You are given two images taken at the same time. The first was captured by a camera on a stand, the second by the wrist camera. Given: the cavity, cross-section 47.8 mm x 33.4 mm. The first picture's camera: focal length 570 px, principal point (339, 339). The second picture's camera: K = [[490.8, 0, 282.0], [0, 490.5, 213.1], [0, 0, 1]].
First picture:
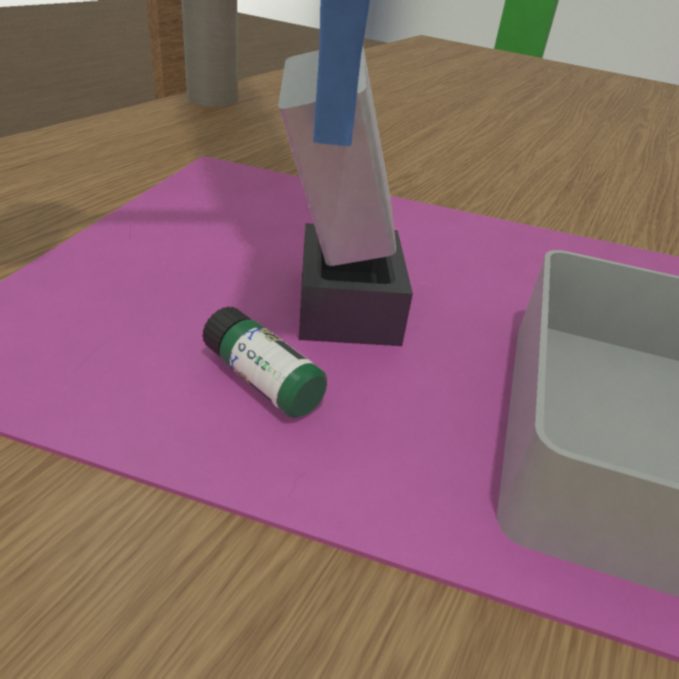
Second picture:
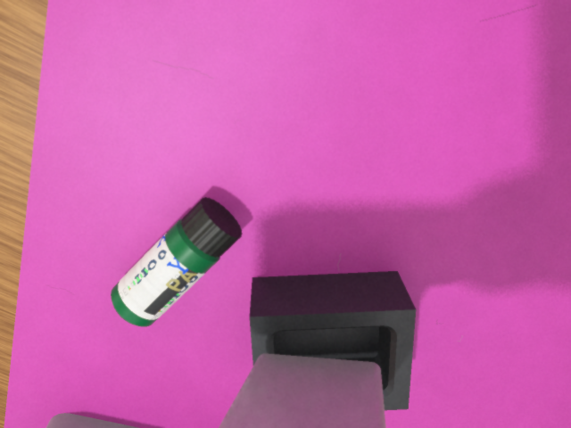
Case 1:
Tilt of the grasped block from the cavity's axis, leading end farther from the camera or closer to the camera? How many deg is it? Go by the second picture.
19 degrees farther
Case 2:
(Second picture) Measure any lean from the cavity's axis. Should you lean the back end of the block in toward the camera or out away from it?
away
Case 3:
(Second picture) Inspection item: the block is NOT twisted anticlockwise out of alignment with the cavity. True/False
True
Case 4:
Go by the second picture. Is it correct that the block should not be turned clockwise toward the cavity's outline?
Yes
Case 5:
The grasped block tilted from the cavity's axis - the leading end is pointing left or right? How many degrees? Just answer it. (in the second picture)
8 degrees right
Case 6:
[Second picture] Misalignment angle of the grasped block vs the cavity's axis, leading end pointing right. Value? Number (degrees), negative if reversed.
8
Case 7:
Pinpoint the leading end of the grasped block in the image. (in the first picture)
(359, 229)
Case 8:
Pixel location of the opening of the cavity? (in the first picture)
(354, 255)
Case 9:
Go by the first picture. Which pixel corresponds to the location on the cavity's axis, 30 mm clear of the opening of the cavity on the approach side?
(361, 199)
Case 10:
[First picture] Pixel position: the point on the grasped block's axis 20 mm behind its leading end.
(351, 193)
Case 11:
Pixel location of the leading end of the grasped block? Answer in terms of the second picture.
(316, 399)
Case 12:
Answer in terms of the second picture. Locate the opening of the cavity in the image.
(332, 365)
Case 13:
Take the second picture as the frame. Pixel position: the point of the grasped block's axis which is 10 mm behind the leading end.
(314, 411)
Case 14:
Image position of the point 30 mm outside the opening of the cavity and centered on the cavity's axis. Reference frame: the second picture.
(342, 422)
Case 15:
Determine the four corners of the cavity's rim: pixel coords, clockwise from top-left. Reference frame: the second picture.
(272, 334), (392, 329), (388, 394), (276, 399)
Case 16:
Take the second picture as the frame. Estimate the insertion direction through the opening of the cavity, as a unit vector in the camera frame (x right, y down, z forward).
[-0.02, -0.39, 0.92]
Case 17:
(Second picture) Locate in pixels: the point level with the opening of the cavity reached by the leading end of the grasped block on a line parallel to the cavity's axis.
(313, 366)
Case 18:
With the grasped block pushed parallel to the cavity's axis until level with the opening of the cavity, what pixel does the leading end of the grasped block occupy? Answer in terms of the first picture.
(355, 263)
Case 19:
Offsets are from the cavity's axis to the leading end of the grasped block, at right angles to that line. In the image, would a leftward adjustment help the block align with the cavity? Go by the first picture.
Yes
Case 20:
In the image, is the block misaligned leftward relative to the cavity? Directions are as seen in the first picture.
No
